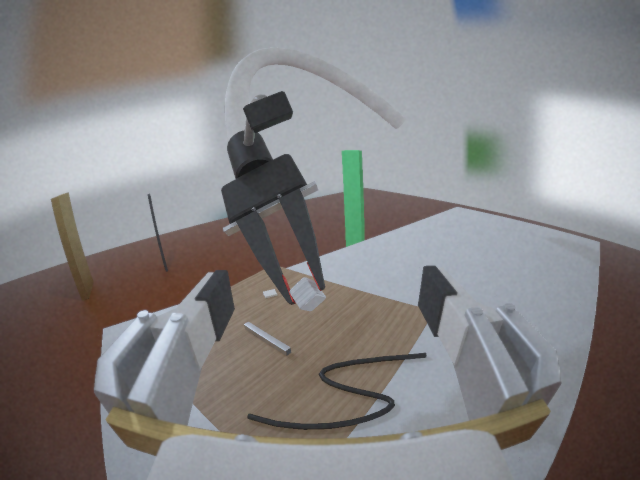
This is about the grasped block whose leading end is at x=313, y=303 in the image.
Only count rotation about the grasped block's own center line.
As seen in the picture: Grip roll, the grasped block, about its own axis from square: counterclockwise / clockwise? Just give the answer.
Counterclockwise
